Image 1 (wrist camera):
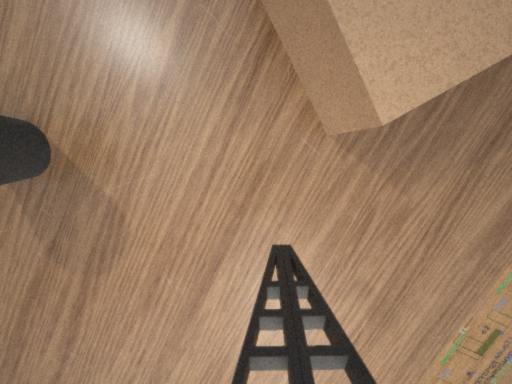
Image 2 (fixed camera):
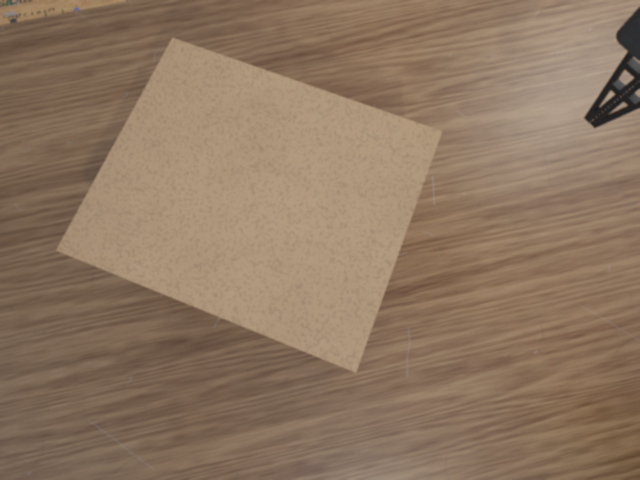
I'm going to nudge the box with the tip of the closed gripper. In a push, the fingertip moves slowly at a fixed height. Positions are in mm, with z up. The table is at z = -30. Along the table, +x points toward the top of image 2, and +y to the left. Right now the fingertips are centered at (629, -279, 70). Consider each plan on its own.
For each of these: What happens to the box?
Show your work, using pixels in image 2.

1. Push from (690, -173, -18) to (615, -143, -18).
Center of mass: (265, 211)
Path: (367, 106) to (328, 201)
Looking along the push, its line passes 32 mm left of the center of mass.
Pushing on the left turns it clockwise.
Answer: It slides, and turns clockwise by about 15° (seen from above).

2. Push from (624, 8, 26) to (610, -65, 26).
Center of mass: (265, 211)
Path: (83, 164) to (200, 186)
Looking along the push, its line passes 4 mm left of the center of mass.
That leaves almost no lever to turn it.
Answer: It slides along with almost no turn.

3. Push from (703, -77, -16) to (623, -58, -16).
Center of mass: (265, 211)
Path: (239, 90) to (208, 191)
Looking along the push, its line passes 49 mm right of the center of mass.
Pushing on the right turns it counterclockwise.
Answer: It slides, and turns counterclockwise by about 20° (seen from above).
